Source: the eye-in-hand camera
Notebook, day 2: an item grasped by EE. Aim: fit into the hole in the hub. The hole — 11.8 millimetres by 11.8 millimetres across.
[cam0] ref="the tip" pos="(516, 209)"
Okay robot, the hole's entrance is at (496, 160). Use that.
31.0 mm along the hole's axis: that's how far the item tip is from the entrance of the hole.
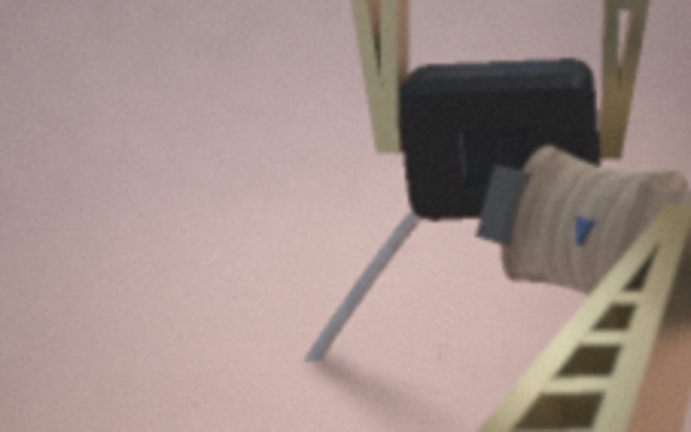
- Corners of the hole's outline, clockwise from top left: (458, 130), (527, 127), (532, 190), (465, 194)
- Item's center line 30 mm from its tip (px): (617, 236)
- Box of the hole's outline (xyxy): [458, 127, 532, 194]
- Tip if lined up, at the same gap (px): (486, 211)
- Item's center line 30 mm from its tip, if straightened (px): (508, 272)
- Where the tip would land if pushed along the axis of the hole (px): (521, 159)
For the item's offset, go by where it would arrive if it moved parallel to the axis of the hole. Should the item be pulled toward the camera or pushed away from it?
pushed
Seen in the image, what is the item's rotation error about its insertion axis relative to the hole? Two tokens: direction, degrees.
clockwise 24
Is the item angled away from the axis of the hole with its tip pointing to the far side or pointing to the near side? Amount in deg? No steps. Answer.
Far side, 13°
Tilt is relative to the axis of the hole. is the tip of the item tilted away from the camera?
yes
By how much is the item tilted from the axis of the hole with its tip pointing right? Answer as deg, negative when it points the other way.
-28
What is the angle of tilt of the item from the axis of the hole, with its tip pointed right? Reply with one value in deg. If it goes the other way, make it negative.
-28
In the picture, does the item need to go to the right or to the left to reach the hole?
It needs to go to the left.
